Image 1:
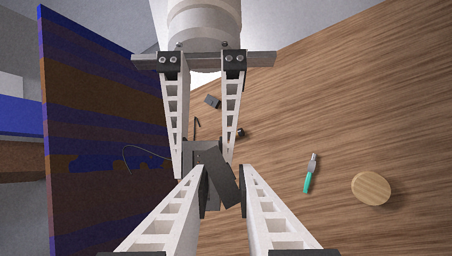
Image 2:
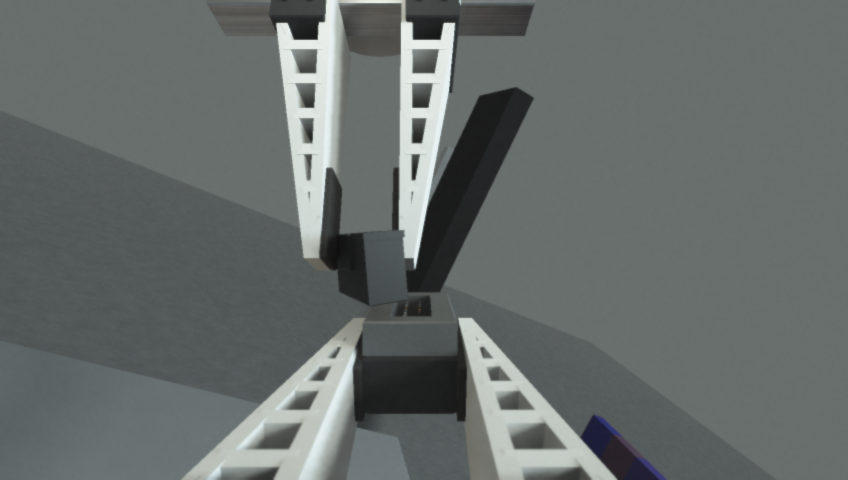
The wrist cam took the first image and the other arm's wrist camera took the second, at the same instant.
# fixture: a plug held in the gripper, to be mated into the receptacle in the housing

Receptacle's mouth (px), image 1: [201, 175]
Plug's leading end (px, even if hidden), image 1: [220, 172]
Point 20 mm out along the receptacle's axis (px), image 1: [196, 180]
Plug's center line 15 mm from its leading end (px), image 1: [221, 175]
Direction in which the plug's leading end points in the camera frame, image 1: [-0.07, 0.07, 1.00]
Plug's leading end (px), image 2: [370, 296]
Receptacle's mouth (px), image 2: [412, 304]
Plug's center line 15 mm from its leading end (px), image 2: [366, 246]
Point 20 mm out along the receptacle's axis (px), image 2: [412, 238]
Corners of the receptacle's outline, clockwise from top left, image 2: [397, 295], [430, 295], [431, 316], [389, 316]
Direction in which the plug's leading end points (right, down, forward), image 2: [0.08, 1.00, 0.04]
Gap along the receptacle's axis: 2.9 mm
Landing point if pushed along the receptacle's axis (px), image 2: [370, 305]
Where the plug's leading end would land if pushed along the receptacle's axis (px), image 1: [220, 172]
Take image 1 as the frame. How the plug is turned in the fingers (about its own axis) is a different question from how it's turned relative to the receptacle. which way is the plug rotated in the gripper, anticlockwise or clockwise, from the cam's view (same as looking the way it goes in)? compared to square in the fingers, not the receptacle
anticlockwise
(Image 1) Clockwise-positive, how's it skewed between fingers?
-25°
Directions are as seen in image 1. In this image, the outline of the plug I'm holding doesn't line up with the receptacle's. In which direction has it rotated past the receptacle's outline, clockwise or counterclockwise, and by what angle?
Counterclockwise, 25°.
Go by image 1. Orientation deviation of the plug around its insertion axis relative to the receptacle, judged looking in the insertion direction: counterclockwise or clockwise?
counterclockwise
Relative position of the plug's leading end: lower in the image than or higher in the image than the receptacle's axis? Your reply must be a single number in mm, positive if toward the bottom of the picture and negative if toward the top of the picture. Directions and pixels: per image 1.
-2.3
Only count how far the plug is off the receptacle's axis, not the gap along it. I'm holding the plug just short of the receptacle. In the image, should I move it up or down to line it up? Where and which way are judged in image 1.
down
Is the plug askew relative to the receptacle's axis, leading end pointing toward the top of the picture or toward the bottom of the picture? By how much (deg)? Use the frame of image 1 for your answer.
0°
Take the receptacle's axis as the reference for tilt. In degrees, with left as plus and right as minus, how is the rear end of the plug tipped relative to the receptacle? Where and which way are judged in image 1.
-5°
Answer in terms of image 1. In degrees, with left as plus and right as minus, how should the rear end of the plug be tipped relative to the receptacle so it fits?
+5°
